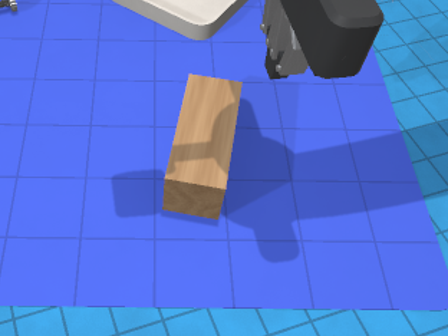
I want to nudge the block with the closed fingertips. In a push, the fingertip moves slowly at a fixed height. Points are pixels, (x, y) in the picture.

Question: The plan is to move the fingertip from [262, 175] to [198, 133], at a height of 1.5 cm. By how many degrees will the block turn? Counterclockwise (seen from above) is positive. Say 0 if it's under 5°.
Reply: 20
